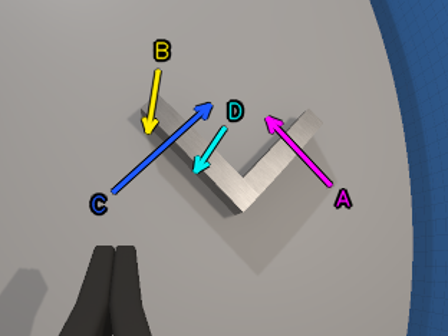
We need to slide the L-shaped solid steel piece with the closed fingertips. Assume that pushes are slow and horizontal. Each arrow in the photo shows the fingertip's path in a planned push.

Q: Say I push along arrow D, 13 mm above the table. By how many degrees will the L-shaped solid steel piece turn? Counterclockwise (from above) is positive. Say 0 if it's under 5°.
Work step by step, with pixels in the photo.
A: The push goes from (224, 128) to (196, 170).
In the photo, it goes mostly down.
The center of mass is at (236, 153).
The push's line passes left of the center of mass.
Pushing down, left of the center of mass, turns it counterclockwise.
Answer: 17
